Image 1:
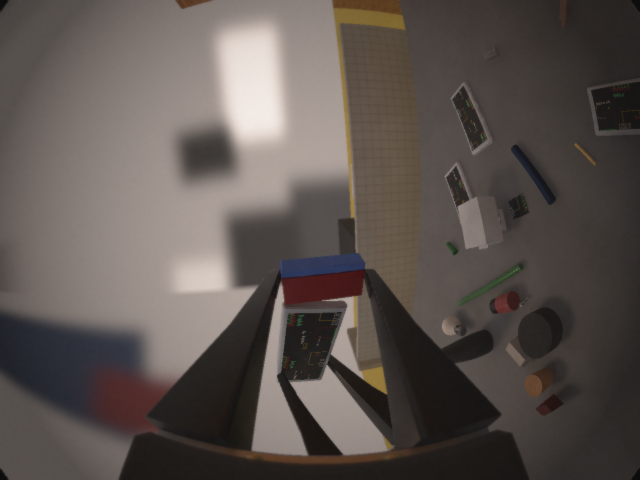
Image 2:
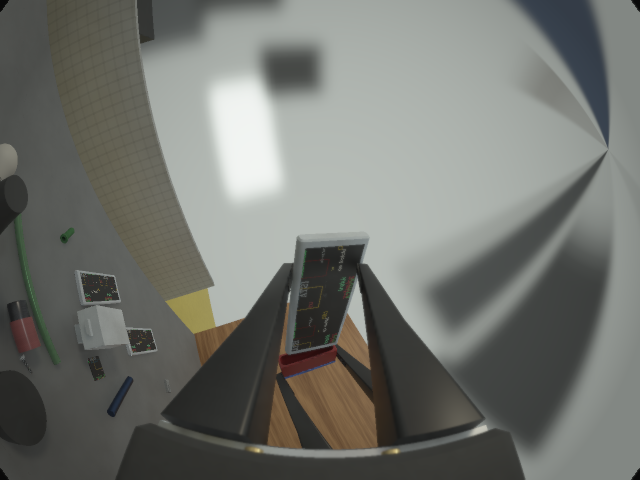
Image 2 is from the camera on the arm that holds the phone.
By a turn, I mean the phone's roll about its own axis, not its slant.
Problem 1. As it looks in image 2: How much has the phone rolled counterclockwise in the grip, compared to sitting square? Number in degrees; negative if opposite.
23
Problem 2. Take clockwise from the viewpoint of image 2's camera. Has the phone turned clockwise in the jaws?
no
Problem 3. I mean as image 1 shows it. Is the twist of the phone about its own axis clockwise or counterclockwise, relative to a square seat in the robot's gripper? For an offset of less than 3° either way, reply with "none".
clockwise
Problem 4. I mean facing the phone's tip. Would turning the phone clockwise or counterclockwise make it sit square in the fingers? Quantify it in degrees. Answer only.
23° counterclockwise
